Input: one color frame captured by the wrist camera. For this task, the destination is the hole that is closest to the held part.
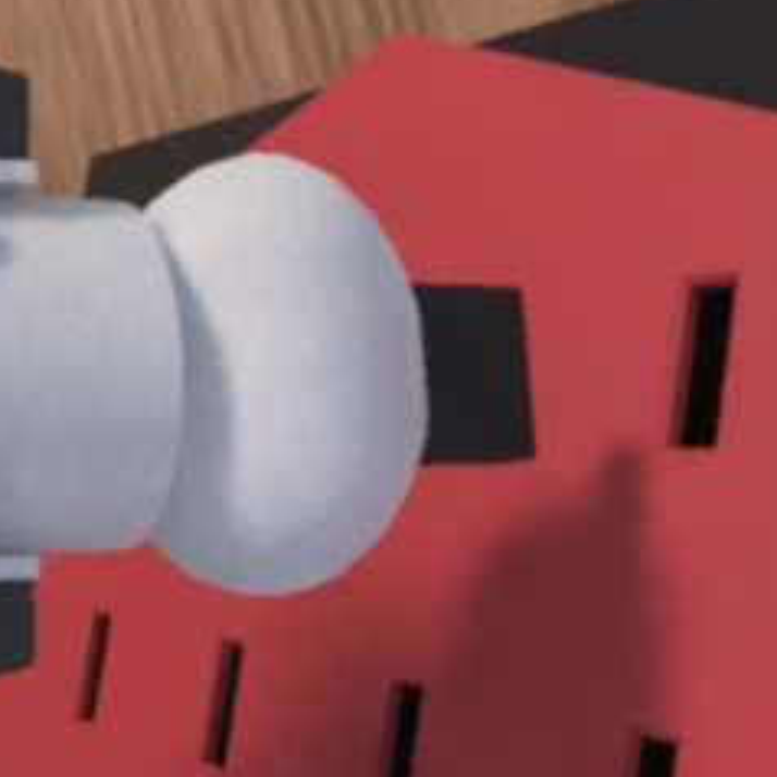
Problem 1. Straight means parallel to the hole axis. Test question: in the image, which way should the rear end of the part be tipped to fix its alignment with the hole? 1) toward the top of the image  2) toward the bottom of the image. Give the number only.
1

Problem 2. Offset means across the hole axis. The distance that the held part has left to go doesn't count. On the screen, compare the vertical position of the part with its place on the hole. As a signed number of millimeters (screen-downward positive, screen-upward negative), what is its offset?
+5.8 mm

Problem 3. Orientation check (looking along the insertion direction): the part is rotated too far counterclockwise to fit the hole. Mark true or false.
True

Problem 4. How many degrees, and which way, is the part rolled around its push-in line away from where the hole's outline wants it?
6° counterclockwise.

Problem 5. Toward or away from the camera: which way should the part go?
Toward the camera

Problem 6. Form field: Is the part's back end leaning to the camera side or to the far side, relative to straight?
The back end leans 4° to the far side.

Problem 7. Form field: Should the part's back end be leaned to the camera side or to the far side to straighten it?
The back end should be leaned 4° to the camera side.

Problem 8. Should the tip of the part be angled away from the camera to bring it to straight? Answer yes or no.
yes
